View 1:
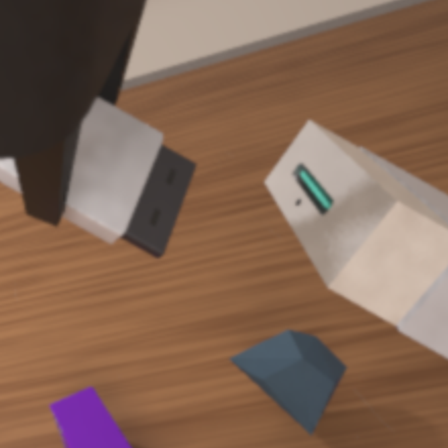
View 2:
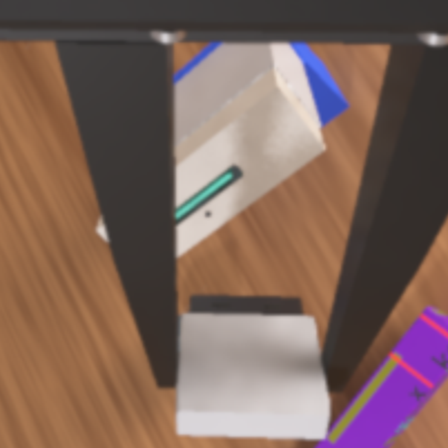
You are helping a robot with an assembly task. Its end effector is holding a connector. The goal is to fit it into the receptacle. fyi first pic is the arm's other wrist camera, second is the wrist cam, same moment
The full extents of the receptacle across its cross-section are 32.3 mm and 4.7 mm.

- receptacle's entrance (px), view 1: (310, 186)
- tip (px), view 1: (178, 209)
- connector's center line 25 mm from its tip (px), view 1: (98, 164)
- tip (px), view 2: (245, 301)
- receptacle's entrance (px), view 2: (196, 201)
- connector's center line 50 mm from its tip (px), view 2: (251, 421)
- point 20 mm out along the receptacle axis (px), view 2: (195, 234)
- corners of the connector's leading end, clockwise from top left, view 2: (189, 293), (302, 296), (300, 308), (189, 306)
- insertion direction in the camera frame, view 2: [0.04, -0.62, 0.79]
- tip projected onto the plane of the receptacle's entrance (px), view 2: (243, 256)
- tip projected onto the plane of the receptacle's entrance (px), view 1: (258, 254)

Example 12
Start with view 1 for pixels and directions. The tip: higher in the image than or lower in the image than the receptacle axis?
lower

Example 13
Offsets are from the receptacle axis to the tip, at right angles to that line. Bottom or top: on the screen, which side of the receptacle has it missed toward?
bottom

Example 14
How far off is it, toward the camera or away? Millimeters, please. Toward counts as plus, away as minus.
-5.8 mm

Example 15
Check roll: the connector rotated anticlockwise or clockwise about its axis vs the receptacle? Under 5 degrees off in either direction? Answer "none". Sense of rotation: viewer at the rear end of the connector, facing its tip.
clockwise

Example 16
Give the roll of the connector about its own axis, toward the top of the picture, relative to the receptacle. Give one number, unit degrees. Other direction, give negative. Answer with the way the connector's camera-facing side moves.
-40
